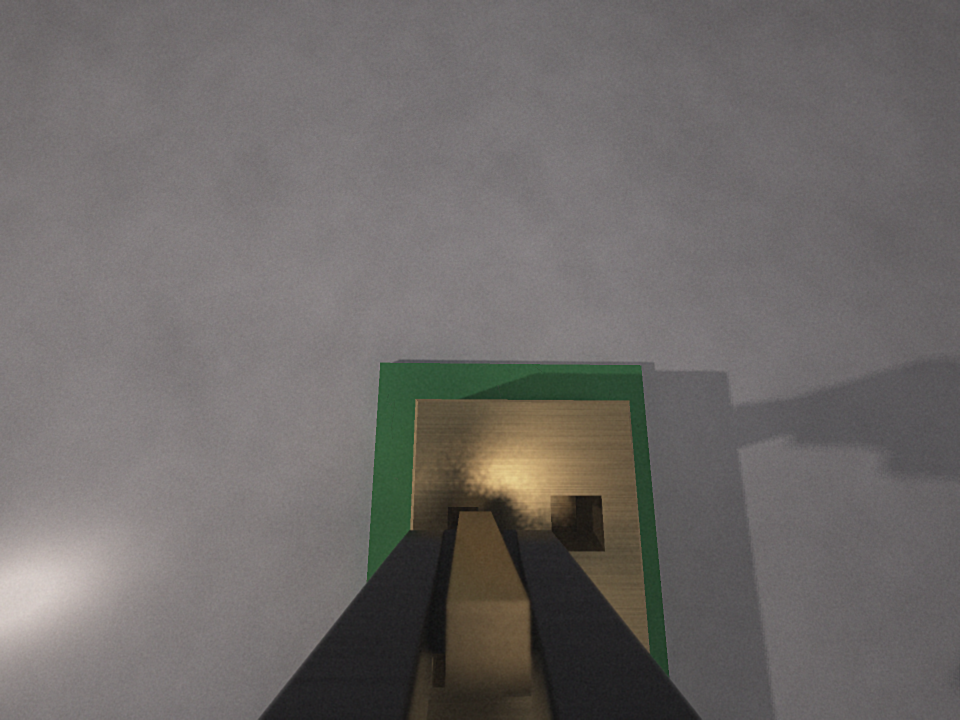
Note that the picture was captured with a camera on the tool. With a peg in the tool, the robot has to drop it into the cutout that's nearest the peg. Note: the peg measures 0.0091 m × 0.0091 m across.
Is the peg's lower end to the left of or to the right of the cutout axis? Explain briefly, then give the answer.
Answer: Leading end at [475, 528], cutout at [463, 523]
Gap along the axis ≈ 5.0 mm
Pushed straight in, it lands at [474, 525]
Its miss has a component of 11.8 px to the right
Scale that way ≈ 3.36 px/mm
Offset = 11.8 / 3.36 = 3.5 mm
=> right

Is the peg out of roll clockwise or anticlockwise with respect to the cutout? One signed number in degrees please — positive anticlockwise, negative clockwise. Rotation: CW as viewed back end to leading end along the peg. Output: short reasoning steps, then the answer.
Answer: Across its leading end, its midline runs from [459, 528] to [491, 528]
Matched to the cutout, that would run from [459, 528] to [491, 528]
So it's rolled about 0°
=> 0

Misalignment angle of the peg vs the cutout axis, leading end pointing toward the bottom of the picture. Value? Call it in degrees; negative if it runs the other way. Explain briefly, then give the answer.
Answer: Leading end at [475, 528]
50 mm back along its center line: [480, 580]
If it were straight, that would be at [480, 580]
The difference has a component of 0.3 px toward the bottom of the picture
At about 6.62 px/mm, that's 0.3 / 6.62 = 0.0 mm
Its back end leans asin(0.0 / 50) = 0° that way
=> 0

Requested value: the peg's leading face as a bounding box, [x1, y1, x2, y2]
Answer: [459, 511, 491, 545]

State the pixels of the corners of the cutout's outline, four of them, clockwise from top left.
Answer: [447, 506], [478, 506], [478, 539], [447, 539]

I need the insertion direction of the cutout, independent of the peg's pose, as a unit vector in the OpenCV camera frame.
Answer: [-0.03, 0.23, 0.97]

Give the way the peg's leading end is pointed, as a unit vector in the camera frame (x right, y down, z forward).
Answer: [-0.03, 0.23, 0.97]

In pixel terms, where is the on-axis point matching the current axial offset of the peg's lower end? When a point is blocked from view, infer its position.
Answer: [462, 526]
